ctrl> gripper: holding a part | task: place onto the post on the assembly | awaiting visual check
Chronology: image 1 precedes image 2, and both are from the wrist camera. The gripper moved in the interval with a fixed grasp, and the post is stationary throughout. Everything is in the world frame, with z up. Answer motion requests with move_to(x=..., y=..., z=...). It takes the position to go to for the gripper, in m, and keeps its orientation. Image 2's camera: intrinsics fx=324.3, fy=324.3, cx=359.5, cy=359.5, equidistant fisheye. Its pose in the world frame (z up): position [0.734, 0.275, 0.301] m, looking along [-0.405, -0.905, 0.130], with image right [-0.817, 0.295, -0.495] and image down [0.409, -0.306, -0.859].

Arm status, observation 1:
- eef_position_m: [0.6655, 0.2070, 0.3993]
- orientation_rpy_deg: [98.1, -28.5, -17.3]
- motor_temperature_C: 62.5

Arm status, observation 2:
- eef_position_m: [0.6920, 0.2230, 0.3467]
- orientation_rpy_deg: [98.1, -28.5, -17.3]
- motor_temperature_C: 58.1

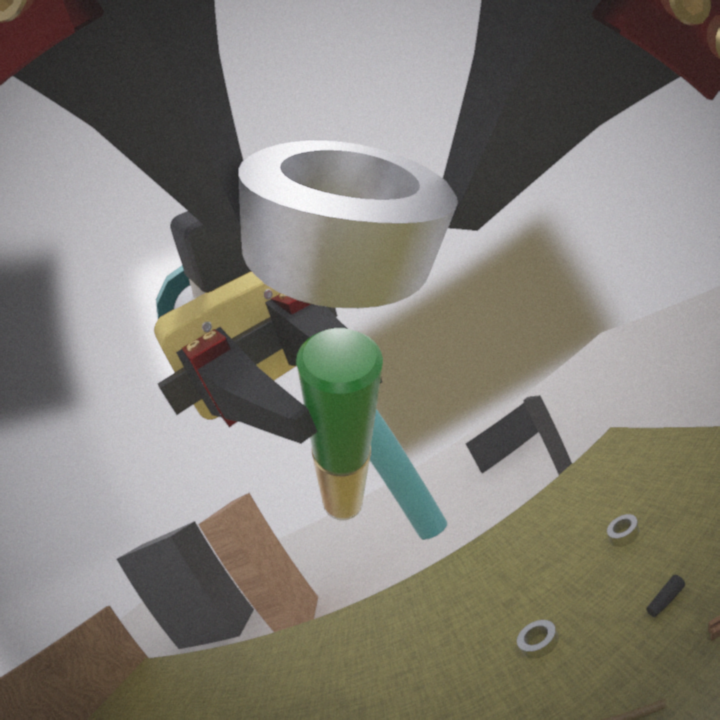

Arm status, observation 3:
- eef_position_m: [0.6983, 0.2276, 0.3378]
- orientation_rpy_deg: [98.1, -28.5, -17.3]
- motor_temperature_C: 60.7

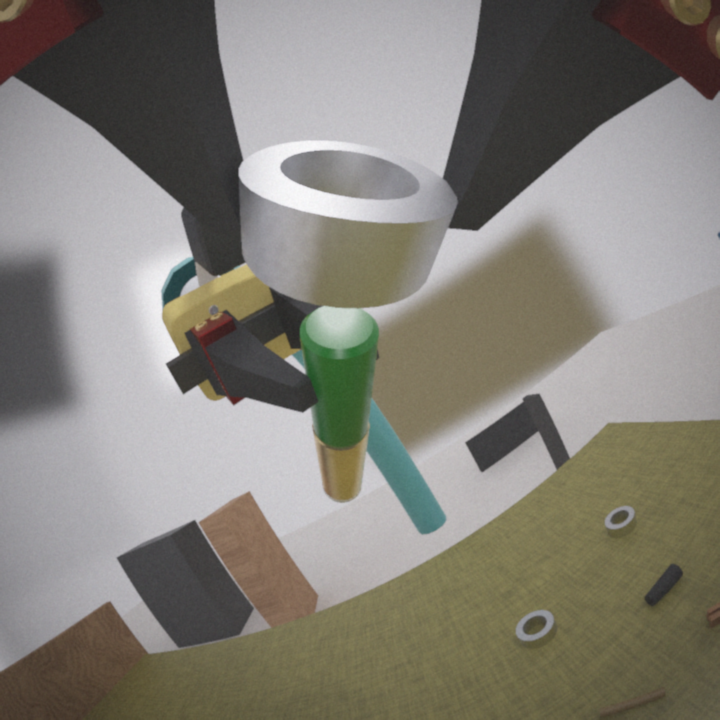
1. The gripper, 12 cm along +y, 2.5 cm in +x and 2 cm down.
move_to(x=0.7233, y=0.3476, z=0.3178)
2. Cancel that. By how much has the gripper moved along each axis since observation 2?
[0.0063, 0.0046, -0.0089]
